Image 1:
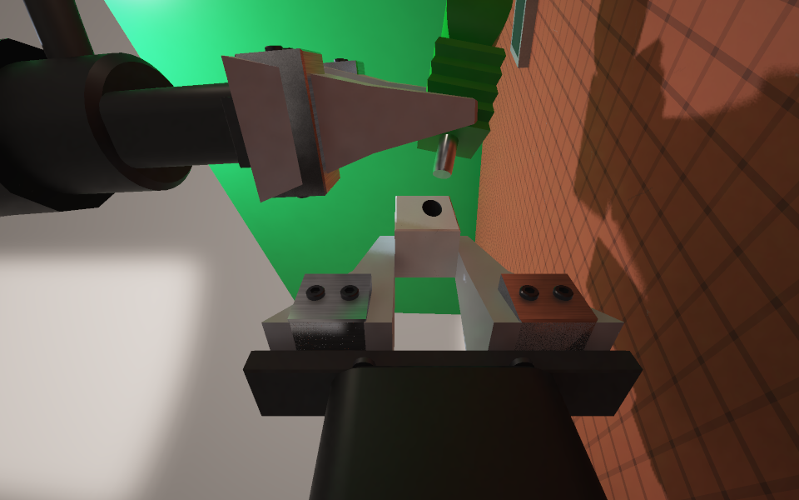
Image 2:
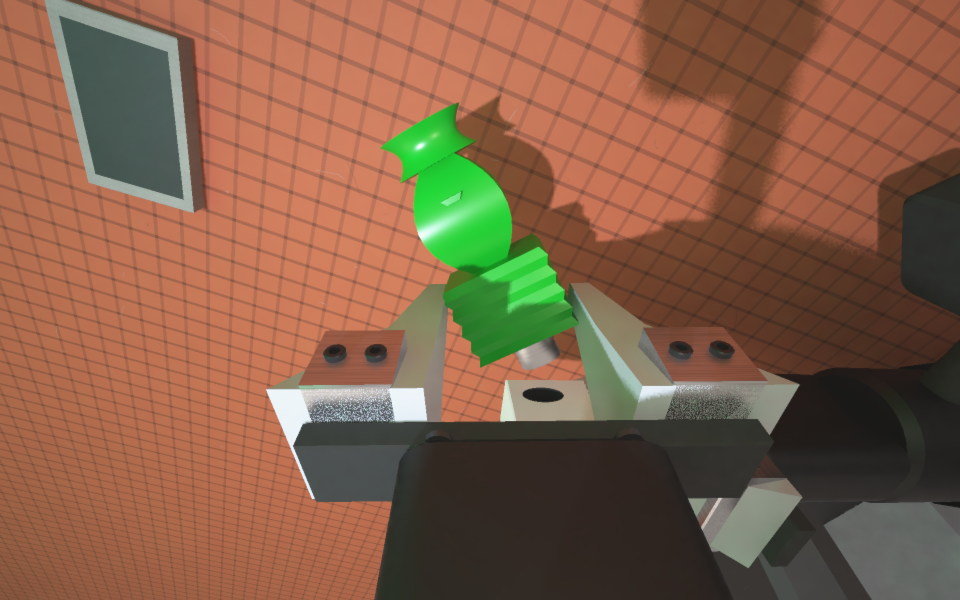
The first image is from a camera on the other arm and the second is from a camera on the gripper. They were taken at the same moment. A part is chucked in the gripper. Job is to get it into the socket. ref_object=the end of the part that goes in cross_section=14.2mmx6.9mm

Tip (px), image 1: (441, 174)
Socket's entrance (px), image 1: (432, 207)
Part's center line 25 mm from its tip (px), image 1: (455, 106)
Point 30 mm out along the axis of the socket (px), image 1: (436, 124)
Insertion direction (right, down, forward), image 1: [0.00, 0.85, 0.53]
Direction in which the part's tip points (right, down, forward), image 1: [-0.20, 0.98, 0.01]
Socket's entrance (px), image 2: (543, 394)
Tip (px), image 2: (541, 360)
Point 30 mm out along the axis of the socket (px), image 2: (557, 321)
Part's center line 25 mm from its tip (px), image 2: (509, 298)
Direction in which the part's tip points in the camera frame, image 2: [0.46, 0.84, 0.29]
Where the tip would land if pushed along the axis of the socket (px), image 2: (536, 388)
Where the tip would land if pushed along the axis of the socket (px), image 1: (439, 205)

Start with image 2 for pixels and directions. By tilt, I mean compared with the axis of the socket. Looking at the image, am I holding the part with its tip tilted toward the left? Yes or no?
No

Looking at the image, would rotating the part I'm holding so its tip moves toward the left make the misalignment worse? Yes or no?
No

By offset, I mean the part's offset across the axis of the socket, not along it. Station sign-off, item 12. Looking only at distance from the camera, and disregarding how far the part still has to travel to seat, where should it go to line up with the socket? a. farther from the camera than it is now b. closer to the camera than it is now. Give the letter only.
b

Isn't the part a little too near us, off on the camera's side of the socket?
No

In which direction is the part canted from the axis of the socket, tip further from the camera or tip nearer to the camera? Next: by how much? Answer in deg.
1 degree nearer

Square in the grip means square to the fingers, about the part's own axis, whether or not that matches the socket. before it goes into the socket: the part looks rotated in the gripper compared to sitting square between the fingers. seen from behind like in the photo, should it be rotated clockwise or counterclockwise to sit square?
counterclockwise

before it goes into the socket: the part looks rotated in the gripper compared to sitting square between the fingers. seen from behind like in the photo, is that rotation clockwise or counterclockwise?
clockwise

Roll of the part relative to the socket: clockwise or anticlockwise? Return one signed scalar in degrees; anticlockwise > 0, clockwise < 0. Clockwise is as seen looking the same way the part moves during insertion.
-5

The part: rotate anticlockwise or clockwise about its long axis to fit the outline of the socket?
Anticlockwise

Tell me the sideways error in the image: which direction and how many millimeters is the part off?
Left, 2.6 mm

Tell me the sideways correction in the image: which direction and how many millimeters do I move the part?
Right, 2.6 mm
